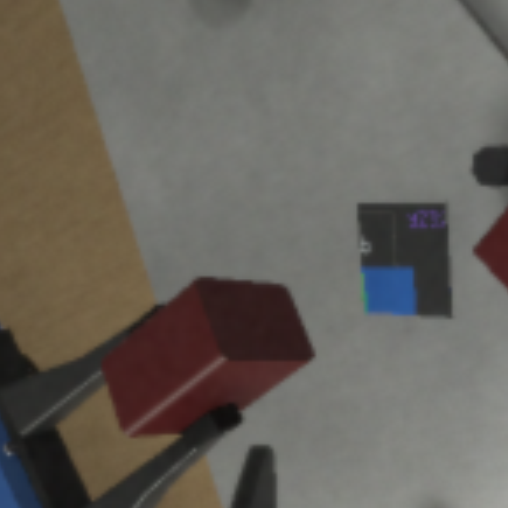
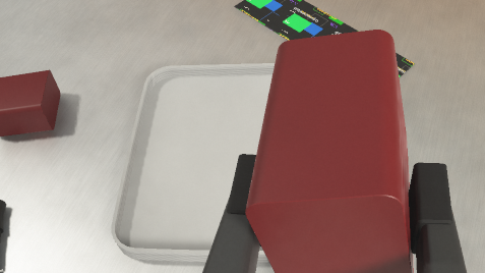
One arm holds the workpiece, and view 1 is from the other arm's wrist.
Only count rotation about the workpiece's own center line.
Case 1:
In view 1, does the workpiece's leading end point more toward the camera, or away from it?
toward
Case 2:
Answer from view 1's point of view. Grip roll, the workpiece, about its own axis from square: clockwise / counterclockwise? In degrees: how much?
clockwise, 11 deg
